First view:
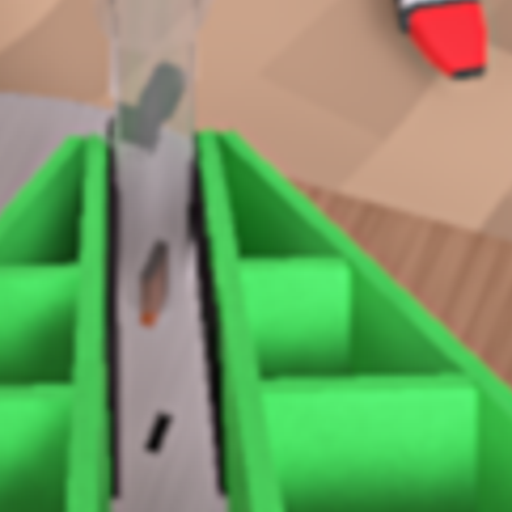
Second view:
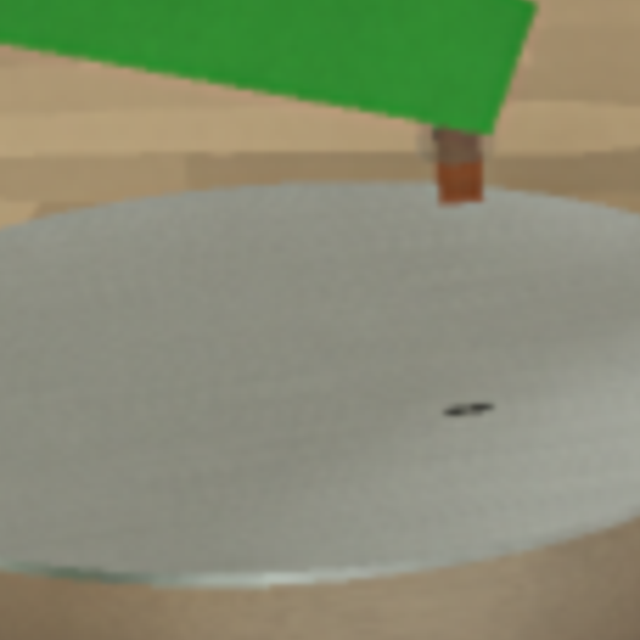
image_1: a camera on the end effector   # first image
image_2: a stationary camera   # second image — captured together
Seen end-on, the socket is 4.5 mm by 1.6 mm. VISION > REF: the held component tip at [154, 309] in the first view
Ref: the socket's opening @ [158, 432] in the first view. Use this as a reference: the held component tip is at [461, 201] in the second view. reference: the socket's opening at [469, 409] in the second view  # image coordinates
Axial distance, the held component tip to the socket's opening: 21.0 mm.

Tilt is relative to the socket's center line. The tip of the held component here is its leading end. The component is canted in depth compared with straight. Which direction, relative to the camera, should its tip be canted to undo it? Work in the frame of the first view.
Toward the camera

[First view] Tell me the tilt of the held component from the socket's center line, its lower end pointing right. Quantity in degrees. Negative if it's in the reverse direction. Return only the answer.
-1

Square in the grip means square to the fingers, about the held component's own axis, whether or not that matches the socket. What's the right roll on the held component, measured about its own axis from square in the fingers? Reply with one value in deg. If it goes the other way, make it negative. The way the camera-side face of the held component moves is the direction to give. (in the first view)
-24

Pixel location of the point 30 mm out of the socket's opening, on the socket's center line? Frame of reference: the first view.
[153, 250]

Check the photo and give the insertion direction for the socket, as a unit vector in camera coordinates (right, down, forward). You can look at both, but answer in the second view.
[0.02, 0.96, 0.26]

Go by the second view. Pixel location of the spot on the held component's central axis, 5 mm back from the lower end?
[457, 151]

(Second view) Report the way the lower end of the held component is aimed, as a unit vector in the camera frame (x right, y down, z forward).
[0.04, 0.95, 0.29]

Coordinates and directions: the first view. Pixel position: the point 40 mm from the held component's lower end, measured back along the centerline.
[154, 24]

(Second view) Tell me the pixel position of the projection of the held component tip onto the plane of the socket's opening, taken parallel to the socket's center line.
[469, 409]

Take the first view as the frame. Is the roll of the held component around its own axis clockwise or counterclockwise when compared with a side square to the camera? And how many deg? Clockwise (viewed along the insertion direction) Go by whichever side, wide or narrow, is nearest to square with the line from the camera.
Clockwise, 22°

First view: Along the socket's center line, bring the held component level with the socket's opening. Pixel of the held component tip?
[158, 432]

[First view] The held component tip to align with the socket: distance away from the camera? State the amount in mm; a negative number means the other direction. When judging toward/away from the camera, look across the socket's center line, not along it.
0

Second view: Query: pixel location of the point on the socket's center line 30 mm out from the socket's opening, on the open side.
[457, 110]
